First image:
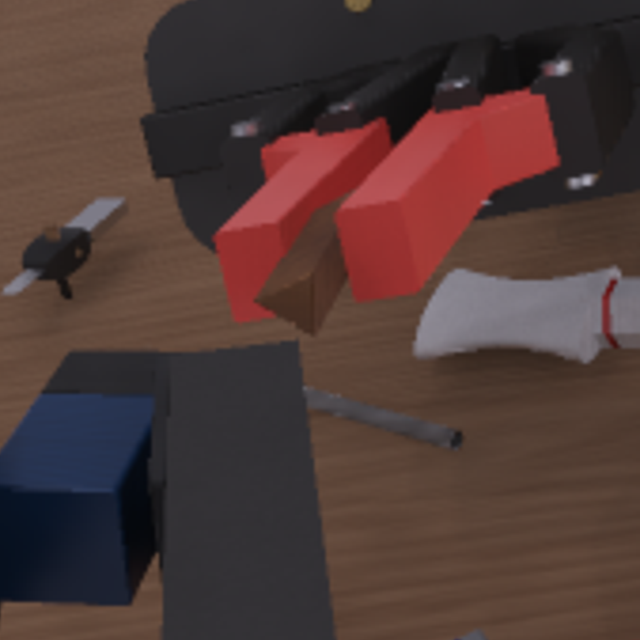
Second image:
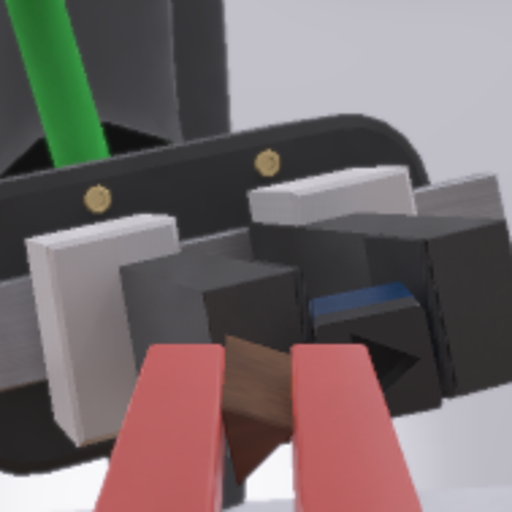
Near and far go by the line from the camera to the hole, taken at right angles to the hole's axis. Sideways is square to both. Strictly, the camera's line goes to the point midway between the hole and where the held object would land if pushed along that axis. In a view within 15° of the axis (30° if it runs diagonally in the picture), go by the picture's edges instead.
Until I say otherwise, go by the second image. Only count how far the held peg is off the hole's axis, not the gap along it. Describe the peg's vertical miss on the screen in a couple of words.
Too far up
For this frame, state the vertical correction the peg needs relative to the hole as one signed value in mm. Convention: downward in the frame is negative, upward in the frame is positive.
-2.3 mm
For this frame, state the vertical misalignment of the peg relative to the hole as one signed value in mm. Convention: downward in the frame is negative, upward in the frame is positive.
+2.3 mm
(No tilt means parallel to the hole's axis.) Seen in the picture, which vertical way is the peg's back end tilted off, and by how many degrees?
Down, 4.2°
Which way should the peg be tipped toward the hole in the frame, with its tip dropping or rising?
dropping
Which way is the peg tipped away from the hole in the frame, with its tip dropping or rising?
rising
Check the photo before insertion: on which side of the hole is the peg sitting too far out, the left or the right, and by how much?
The left, 14.6 mm
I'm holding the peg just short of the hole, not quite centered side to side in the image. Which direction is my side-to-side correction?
Rightward.
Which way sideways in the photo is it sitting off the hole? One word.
left
